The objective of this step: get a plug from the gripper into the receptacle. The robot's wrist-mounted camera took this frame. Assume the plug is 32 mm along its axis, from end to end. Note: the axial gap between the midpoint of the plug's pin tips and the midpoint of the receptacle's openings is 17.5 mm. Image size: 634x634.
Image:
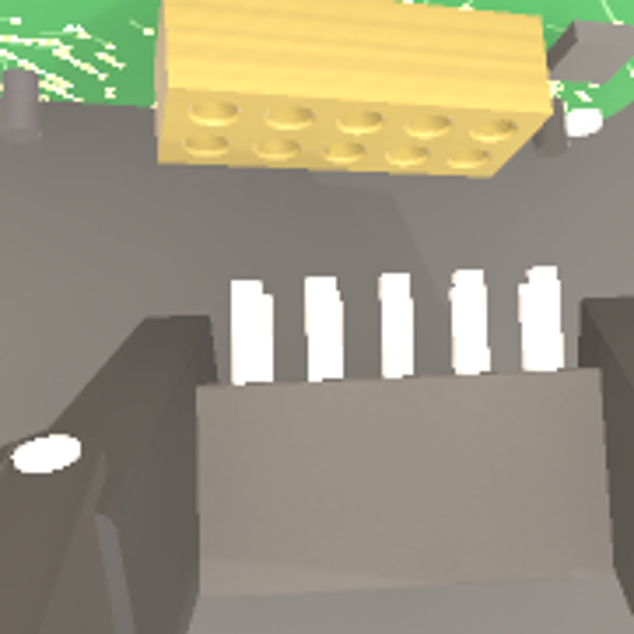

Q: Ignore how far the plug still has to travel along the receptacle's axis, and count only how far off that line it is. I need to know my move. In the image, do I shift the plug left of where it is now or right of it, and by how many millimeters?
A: Left of it, 3.4 mm
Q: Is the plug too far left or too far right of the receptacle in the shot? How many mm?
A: Right, 3.4 mm
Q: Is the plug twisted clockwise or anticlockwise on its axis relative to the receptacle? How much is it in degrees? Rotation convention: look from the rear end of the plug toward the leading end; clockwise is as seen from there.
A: anticlockwise, 18°
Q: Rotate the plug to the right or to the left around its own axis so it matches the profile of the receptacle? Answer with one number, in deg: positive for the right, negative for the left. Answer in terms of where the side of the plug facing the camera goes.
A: 18
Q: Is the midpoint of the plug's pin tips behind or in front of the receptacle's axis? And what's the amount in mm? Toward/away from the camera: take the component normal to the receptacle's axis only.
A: behind, 0.7 mm
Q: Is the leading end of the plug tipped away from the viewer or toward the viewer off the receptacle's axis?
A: toward
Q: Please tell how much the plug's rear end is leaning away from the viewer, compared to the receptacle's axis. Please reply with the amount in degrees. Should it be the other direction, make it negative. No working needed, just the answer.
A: 4
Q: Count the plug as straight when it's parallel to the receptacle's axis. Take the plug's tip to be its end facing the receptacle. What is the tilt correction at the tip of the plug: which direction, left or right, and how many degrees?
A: Left, 2°
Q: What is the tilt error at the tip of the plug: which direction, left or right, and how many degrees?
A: Right, 2°
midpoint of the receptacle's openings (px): (352, 138)
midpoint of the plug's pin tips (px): (395, 284)
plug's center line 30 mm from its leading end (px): (407, 556)
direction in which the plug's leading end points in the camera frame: [-0.05, -0.99, 0.12]
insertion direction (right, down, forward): [-0.09, -0.98, 0.20]
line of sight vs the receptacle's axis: 65°
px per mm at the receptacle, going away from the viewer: 3.7
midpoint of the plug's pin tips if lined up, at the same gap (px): (364, 284)
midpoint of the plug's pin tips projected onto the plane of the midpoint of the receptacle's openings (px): (382, 138)
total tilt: 5°
